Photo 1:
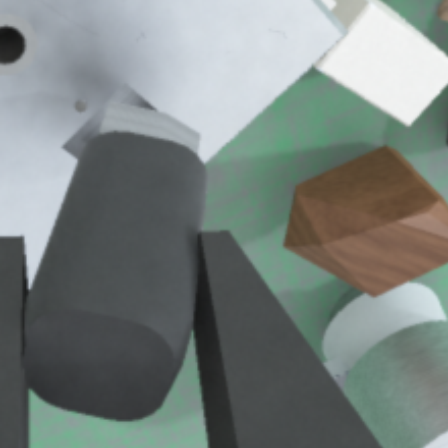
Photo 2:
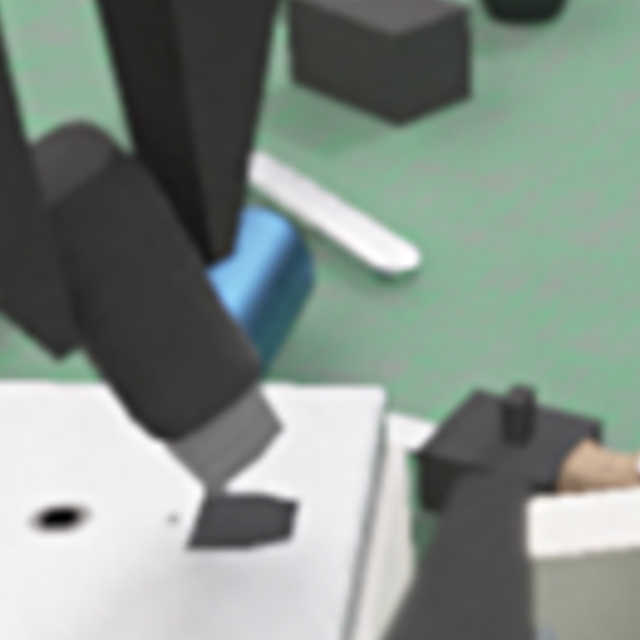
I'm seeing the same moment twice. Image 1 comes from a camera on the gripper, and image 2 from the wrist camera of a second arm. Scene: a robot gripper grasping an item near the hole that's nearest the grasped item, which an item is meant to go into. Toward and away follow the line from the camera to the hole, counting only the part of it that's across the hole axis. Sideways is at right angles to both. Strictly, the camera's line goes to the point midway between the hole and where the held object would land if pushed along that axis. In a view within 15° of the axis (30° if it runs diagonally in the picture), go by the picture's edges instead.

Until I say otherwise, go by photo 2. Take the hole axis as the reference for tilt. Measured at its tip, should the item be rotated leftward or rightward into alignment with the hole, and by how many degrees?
Leftward, 20°

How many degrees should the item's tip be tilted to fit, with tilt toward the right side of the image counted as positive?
-20°

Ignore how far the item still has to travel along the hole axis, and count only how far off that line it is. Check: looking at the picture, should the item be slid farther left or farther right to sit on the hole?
Farther right

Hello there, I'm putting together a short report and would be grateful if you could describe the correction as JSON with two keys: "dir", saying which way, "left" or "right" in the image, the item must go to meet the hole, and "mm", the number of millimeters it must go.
{"dir": "right", "mm": 0.7}

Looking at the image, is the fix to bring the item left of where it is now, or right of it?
The fix is to bring it right.

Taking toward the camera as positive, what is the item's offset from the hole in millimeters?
-3.9 mm

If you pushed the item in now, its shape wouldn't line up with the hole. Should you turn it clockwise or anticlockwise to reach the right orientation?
Turn it clockwise.

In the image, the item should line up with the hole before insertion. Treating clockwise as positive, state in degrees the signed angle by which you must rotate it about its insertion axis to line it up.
+37°

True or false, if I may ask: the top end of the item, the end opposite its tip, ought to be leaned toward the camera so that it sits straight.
False

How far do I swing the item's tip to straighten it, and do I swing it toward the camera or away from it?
8°, toward the camera

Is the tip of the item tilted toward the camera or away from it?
away
